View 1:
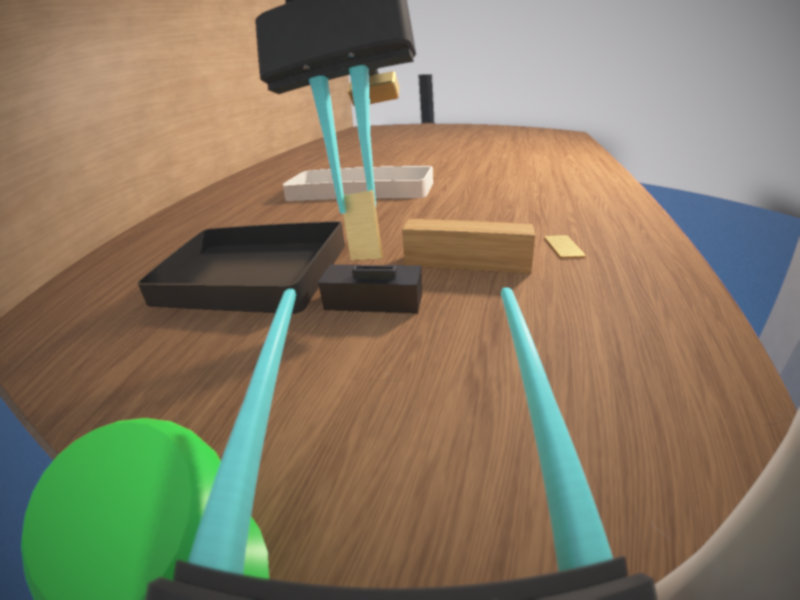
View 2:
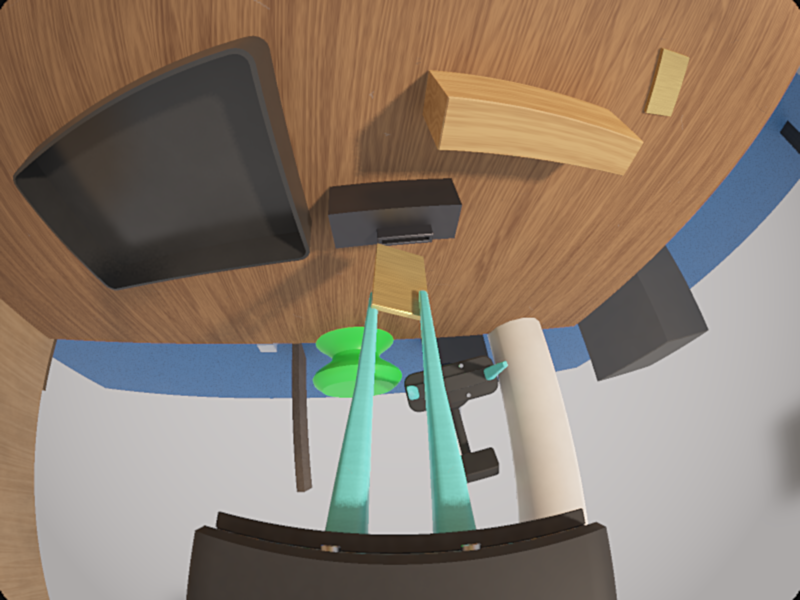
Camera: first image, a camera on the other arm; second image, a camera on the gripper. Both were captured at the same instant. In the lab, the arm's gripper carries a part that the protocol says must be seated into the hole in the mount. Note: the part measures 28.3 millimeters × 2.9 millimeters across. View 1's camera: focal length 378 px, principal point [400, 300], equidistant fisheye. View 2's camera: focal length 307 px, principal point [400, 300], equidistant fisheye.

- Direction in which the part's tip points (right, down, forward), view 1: [0.14, 0.95, 0.27]
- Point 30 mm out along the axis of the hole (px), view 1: [369, 231]
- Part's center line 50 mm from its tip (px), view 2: [401, 313]
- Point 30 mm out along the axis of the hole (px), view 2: [413, 281]
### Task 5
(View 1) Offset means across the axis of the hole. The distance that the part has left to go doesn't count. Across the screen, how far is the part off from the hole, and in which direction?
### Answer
4.5 mm to the left
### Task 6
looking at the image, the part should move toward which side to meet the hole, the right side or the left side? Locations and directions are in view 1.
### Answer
the right side
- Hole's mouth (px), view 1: [373, 267]
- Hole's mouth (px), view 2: [405, 240]
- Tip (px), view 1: [366, 259]
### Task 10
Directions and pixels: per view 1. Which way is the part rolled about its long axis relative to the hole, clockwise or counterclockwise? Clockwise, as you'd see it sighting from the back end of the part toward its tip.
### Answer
Clockwise
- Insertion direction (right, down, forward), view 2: [-0.13, -0.86, 0.50]
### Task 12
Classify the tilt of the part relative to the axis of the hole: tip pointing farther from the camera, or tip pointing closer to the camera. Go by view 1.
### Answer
Closer
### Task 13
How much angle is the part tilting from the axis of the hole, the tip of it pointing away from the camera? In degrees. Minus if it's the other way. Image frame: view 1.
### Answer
-17.4
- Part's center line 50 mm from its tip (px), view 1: [356, 193]
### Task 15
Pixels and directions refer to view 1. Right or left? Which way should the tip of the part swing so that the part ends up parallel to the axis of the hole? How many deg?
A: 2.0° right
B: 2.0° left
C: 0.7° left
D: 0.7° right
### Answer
B
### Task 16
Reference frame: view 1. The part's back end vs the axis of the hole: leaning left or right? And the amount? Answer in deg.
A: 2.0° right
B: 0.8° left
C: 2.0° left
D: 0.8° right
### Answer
C
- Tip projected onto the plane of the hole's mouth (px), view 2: [398, 242]
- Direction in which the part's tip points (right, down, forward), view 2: [-0.01, -0.69, 0.73]
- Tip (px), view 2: [400, 251]
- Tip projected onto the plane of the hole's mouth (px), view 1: [367, 267]
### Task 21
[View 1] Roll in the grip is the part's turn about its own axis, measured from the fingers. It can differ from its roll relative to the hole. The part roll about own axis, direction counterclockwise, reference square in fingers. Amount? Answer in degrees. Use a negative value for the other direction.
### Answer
-19.8
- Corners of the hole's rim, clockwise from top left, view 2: [381, 240], [429, 236], [429, 240], [381, 244]
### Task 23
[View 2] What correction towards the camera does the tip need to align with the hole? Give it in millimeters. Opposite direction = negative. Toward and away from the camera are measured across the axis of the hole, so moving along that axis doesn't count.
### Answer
0.2
